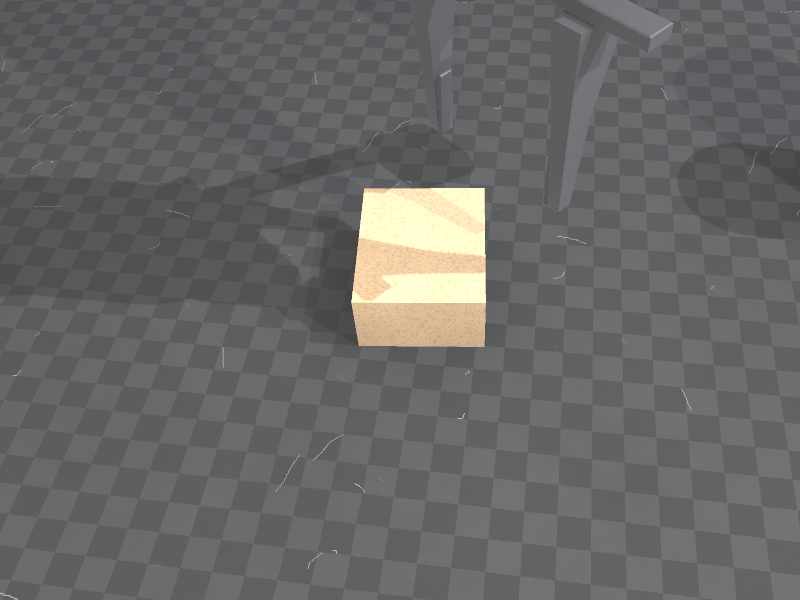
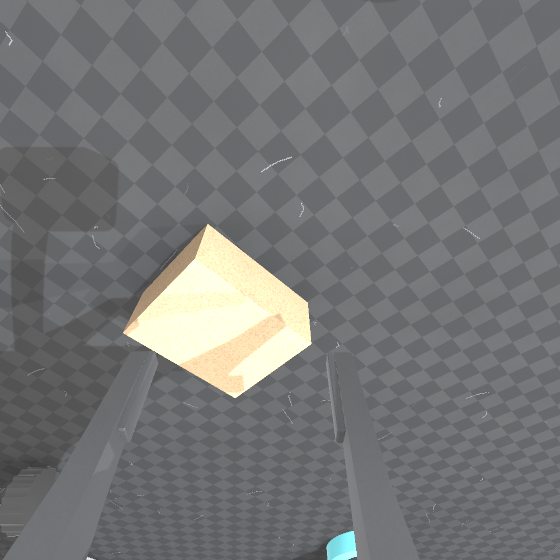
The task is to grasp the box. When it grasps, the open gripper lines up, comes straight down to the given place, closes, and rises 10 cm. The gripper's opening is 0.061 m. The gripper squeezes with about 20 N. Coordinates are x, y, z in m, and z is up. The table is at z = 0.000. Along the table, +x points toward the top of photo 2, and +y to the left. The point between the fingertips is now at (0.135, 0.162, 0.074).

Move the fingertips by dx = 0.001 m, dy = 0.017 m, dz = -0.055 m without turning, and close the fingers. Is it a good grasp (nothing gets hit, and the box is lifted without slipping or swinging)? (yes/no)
no
